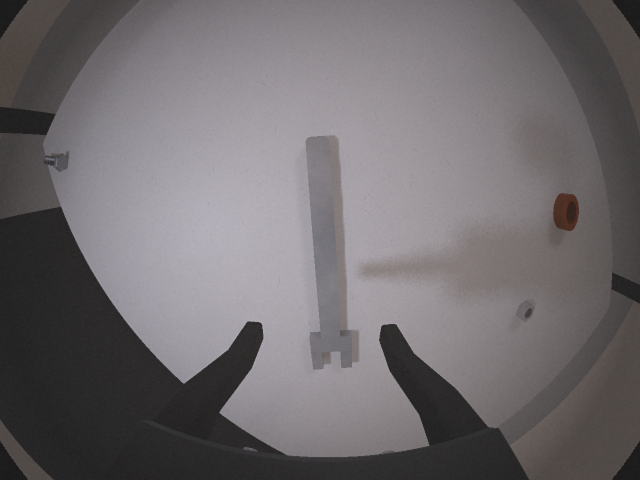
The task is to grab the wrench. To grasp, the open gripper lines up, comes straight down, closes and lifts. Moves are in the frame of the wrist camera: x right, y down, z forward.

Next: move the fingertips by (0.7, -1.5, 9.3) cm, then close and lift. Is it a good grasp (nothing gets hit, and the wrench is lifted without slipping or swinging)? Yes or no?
Yes

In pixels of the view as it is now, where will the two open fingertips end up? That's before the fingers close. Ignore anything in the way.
(292, 279) and (364, 281)

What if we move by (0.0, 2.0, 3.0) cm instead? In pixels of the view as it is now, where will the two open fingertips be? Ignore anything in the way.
(274, 340) and (368, 342)

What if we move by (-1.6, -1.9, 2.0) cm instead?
(244, 292) and (348, 295)

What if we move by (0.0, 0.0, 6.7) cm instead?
(281, 302) and (360, 303)

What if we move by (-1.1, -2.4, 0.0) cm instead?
(243, 291) and (363, 295)
